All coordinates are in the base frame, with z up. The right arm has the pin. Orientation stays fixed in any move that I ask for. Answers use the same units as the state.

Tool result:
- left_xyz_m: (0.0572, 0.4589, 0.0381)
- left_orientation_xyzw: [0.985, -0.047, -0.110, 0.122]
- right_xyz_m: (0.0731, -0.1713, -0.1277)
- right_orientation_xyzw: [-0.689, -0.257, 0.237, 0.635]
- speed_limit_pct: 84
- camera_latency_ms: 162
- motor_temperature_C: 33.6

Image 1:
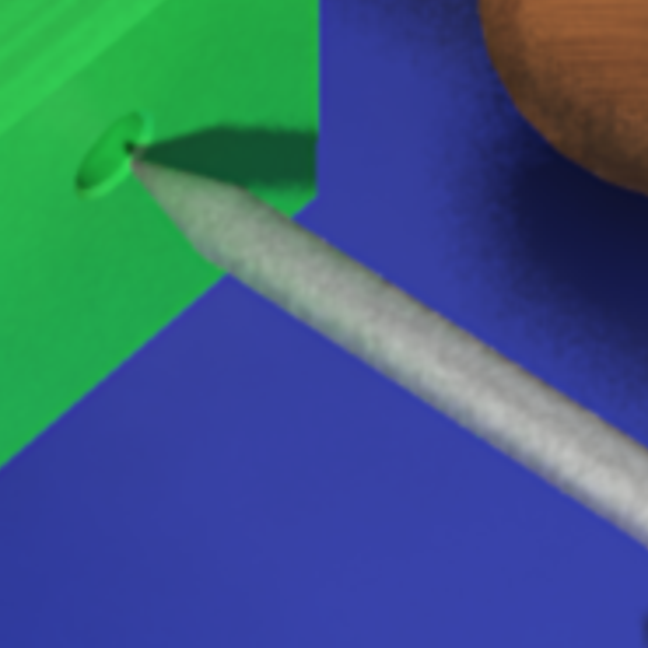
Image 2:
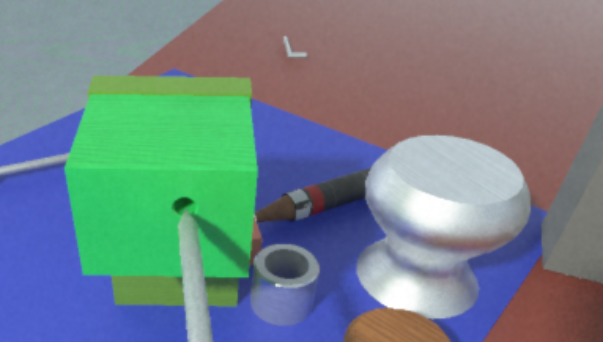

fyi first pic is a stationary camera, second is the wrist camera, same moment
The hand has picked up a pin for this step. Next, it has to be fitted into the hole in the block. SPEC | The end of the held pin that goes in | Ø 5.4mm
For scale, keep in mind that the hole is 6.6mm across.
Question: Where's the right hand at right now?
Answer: (0.0731, -0.1713, -0.1277)
